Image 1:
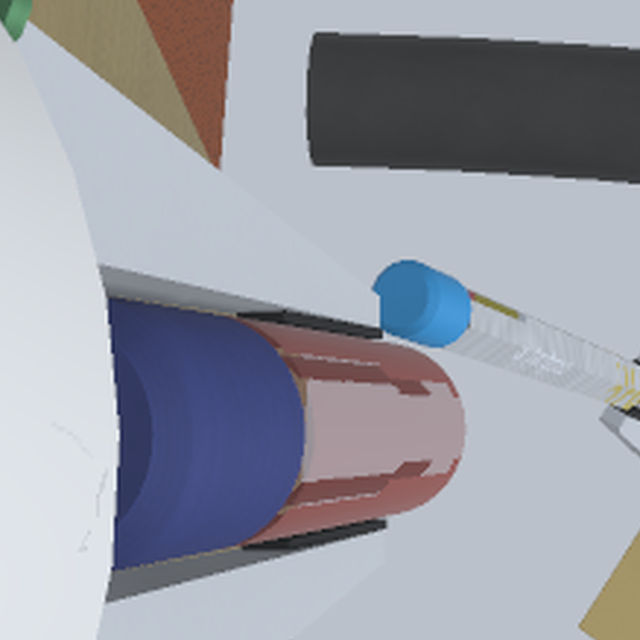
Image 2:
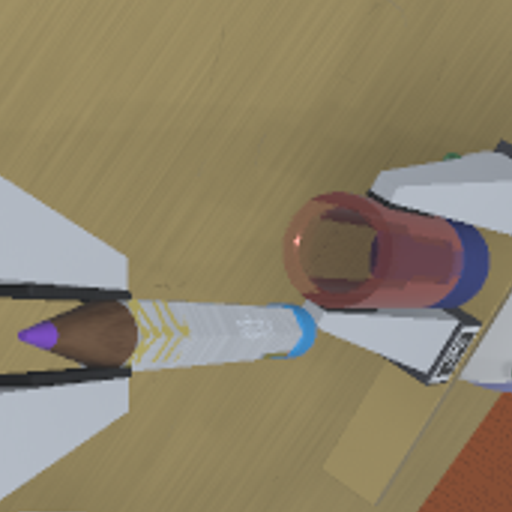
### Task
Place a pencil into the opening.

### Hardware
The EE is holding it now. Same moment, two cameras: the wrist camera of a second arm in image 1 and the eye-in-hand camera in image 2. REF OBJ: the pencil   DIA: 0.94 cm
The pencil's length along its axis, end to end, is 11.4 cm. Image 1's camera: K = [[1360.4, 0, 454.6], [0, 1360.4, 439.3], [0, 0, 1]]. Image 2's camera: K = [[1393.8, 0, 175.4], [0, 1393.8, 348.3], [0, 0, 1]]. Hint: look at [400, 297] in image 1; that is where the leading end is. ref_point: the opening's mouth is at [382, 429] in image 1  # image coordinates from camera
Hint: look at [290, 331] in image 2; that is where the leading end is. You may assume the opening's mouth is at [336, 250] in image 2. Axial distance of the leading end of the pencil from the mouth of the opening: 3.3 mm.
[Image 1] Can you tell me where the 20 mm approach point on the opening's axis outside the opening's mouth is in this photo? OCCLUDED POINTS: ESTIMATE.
[434, 428]
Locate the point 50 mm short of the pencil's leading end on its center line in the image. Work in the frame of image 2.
[210, 332]
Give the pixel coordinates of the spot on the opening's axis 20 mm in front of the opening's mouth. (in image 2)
[293, 245]
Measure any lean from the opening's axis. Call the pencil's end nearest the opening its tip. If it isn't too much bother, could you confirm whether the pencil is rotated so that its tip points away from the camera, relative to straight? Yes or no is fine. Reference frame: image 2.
Yes
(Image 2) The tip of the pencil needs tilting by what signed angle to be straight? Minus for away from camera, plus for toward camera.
+9°
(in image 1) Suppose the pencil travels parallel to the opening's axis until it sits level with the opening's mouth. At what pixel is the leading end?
[391, 294]
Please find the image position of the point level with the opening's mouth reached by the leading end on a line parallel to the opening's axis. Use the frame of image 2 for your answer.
[297, 330]
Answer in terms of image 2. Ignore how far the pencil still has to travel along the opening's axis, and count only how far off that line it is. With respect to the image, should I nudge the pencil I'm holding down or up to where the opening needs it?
up
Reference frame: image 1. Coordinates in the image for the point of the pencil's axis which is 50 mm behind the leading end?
[546, 353]
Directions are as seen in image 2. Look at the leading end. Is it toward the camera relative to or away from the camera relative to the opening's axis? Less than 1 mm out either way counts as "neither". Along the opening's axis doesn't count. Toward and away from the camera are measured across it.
away
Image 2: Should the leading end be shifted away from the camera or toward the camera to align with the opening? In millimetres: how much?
toward, 7 mm
